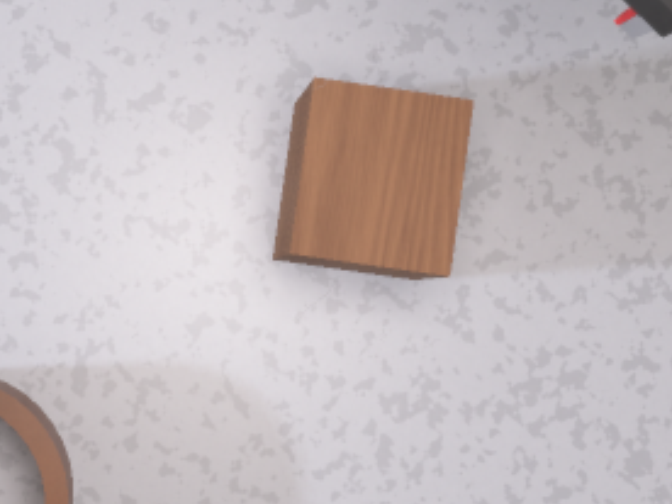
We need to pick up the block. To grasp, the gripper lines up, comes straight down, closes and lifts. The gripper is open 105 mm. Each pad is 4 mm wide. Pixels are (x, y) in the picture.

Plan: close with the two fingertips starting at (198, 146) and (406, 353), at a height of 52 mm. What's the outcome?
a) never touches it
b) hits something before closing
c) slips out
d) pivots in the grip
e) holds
c
